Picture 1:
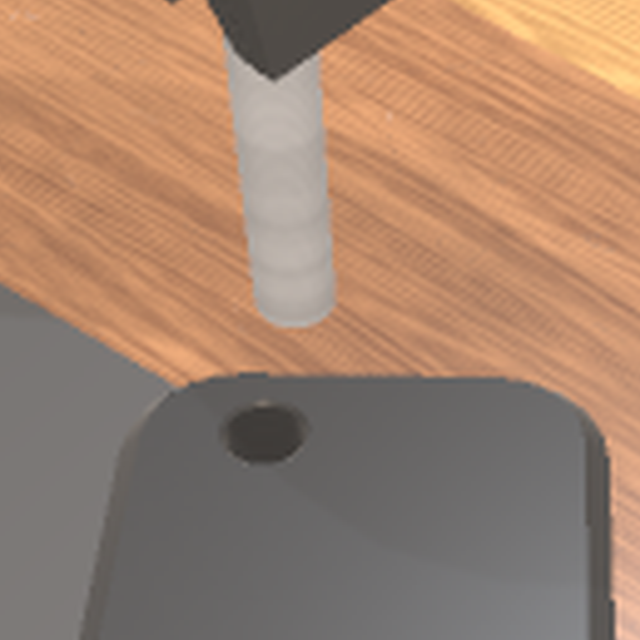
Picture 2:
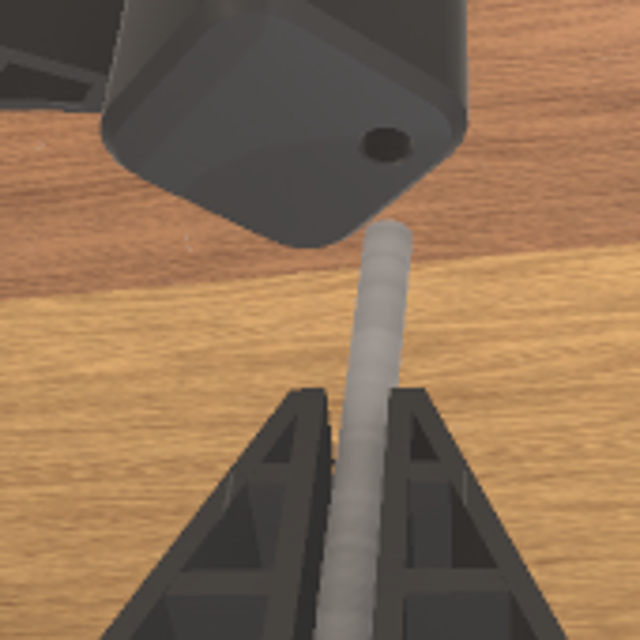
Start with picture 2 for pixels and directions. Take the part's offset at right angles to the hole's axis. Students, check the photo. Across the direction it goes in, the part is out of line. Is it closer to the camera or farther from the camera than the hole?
Farther

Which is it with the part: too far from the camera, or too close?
Too far from the camera, 3.2 mm.

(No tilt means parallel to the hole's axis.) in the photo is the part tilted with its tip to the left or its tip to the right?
right

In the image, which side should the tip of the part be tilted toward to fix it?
Left

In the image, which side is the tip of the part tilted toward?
Right
